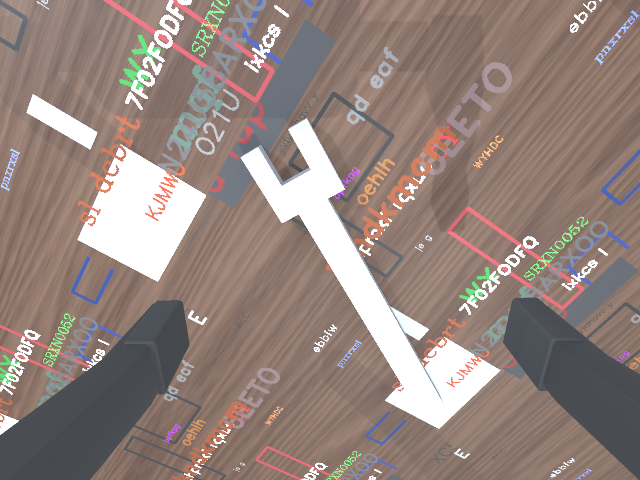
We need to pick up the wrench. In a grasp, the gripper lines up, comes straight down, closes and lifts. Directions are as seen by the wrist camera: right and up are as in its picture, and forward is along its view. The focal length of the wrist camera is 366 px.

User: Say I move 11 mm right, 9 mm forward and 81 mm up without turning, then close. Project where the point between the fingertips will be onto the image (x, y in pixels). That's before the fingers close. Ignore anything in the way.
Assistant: [376, 94]

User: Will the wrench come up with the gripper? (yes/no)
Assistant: no
